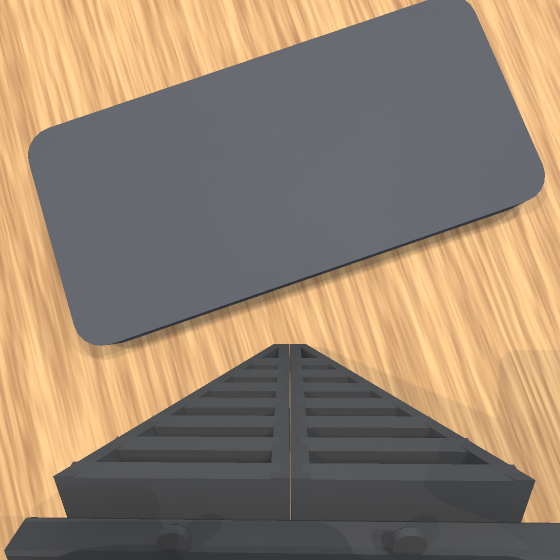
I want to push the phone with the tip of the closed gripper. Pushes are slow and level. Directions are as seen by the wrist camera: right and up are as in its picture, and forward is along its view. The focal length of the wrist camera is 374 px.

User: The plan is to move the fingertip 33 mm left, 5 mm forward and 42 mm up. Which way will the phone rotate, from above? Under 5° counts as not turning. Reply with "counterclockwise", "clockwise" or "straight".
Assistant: clockwise

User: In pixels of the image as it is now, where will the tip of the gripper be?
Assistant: [184, 222]

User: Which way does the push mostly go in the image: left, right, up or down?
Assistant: up

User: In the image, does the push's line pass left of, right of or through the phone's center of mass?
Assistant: Left of it

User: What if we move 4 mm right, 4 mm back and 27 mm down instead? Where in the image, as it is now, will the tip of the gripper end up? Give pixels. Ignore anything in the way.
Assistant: [303, 459]

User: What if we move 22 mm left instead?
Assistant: [214, 363]
